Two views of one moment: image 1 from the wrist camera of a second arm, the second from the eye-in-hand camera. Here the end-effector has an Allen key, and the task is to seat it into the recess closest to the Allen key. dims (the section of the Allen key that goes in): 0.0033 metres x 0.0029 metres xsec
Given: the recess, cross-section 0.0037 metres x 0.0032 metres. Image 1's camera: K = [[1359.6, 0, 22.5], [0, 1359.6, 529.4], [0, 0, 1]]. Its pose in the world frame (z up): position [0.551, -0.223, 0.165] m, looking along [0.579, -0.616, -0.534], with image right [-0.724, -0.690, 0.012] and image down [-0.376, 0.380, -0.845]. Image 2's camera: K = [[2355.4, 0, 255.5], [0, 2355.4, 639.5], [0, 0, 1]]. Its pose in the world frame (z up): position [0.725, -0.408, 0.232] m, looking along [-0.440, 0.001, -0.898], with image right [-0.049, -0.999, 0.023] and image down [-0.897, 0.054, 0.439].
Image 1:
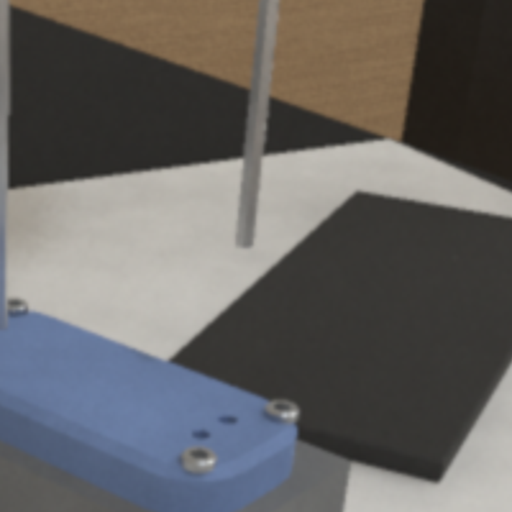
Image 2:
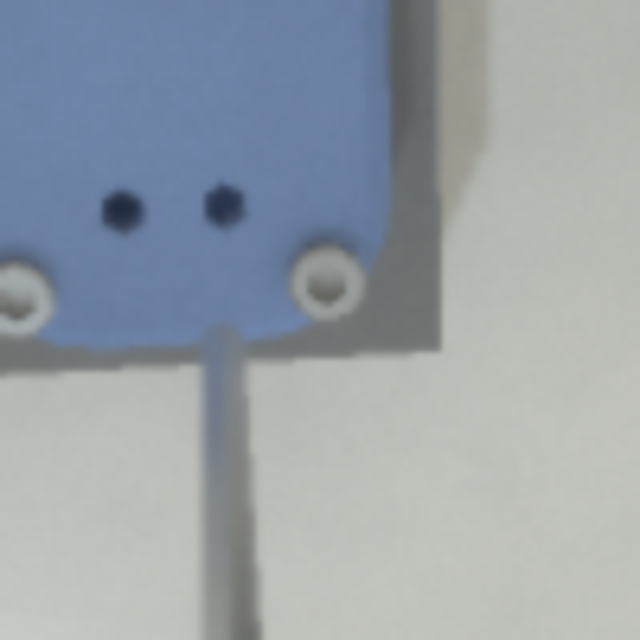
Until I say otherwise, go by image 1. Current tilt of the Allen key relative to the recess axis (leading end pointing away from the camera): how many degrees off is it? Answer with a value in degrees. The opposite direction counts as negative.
0
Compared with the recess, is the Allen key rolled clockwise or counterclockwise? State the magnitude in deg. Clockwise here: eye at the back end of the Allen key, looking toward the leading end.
Can't tell exactly from this view: somewhere between 21° clockwise and 14° counterclockwise. I'd look again from closer, or from another side.
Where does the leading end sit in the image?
(244, 245)
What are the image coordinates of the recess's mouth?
(227, 419)
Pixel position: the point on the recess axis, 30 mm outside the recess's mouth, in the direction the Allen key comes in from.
(244, 260)
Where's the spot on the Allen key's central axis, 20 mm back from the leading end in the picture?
(256, 125)
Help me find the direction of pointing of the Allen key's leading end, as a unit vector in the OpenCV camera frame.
[-0.01, 0.85, 0.53]
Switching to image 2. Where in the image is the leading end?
(222, 343)
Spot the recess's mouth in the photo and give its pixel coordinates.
(224, 206)
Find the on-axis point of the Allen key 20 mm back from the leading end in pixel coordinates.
(226, 455)
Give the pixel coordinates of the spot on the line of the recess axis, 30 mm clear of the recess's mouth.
(229, 329)
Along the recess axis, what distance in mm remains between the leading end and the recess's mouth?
32.8 mm
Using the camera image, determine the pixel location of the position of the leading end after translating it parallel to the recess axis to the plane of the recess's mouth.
(218, 207)
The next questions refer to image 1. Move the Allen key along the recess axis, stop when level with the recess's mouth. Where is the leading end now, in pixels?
(226, 419)
